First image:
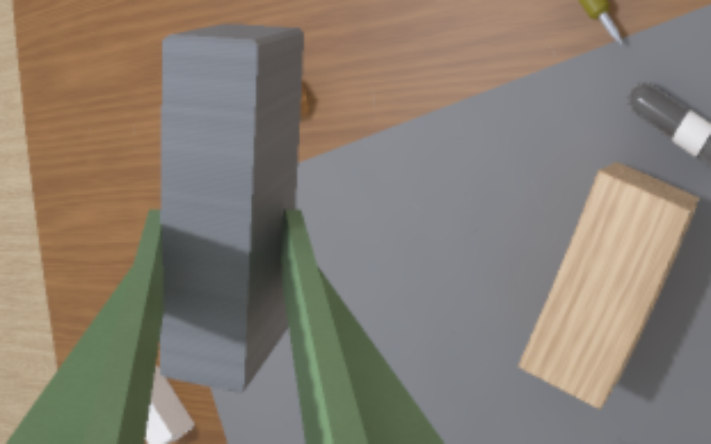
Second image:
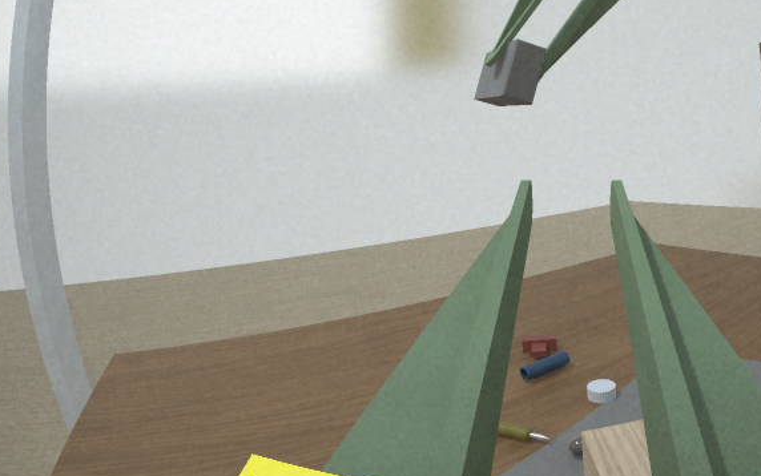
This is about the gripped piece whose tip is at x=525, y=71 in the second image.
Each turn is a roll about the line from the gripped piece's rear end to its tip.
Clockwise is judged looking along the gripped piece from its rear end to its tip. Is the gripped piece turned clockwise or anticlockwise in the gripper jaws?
Clockwise
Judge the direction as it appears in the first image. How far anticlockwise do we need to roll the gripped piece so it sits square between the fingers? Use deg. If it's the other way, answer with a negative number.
+19.8
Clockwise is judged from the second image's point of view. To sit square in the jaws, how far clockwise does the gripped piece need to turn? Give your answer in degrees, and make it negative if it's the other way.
+19.8
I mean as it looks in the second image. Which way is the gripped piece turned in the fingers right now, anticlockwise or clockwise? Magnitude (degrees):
19.8 deg anticlockwise
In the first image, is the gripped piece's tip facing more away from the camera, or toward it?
Away
